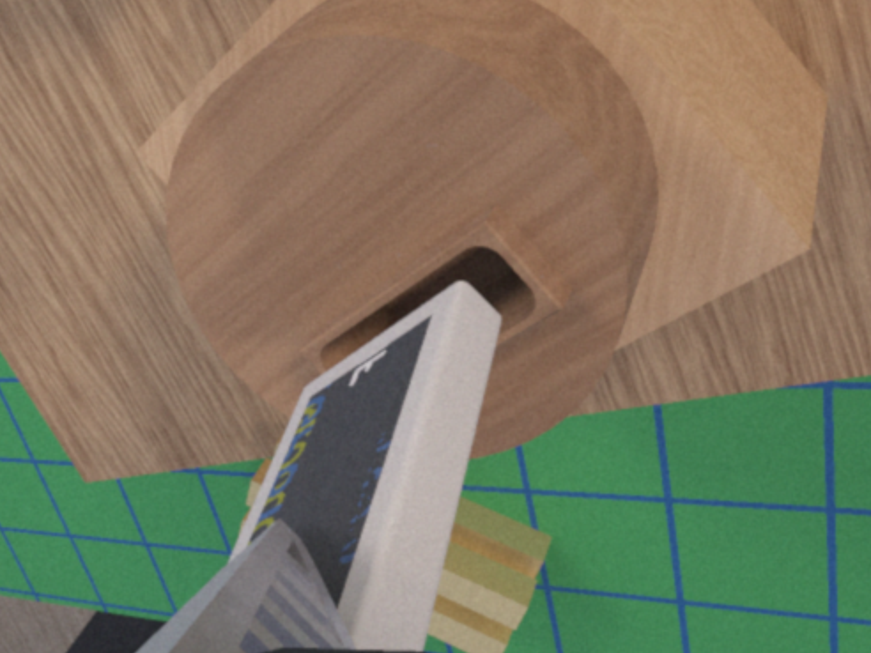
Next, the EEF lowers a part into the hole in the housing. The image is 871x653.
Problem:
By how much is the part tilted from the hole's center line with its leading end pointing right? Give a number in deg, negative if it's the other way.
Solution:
-7

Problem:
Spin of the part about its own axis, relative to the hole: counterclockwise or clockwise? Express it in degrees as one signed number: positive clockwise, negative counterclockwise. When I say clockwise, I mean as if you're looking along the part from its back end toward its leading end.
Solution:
0

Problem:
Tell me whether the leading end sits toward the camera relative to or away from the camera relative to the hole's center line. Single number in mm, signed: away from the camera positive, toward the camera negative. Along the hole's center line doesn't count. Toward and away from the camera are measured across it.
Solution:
-3.5

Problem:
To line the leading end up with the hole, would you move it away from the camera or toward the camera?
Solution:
away

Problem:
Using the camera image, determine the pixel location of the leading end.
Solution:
(396, 357)

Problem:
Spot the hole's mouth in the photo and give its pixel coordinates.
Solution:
(419, 332)

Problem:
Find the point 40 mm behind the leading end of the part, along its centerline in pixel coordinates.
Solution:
(329, 548)

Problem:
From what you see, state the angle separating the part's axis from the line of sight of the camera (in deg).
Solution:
39 degrees

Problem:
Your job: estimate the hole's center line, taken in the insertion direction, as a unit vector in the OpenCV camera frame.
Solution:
[0.44, -0.57, 0.69]

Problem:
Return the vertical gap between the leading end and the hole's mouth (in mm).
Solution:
12.8 mm

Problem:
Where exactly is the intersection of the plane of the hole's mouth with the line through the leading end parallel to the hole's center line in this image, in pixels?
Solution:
(422, 313)
